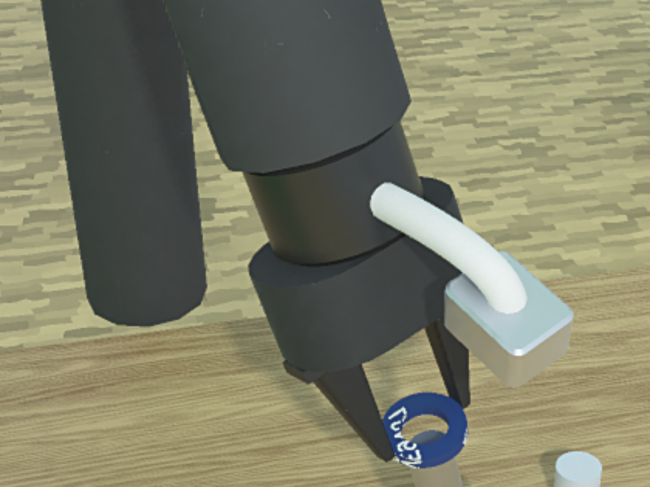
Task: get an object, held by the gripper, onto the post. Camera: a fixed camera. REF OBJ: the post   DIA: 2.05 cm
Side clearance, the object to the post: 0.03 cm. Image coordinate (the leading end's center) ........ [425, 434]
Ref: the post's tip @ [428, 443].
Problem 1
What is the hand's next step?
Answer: Swing the object's back end 4° left and 10° farther from the camera, pivoting on its leading end. Shift the object 0.7 mm closer to the camera. Then push it straight on.
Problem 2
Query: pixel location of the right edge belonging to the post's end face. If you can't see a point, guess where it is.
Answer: [448, 438]
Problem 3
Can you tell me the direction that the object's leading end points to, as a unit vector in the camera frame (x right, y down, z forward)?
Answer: [0.06, 0.70, 0.71]
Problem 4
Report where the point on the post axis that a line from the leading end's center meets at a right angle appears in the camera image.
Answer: [426, 434]
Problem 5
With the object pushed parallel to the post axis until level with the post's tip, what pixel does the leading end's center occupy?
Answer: [427, 442]
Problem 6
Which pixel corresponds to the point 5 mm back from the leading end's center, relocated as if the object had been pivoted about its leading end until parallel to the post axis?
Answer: [423, 425]
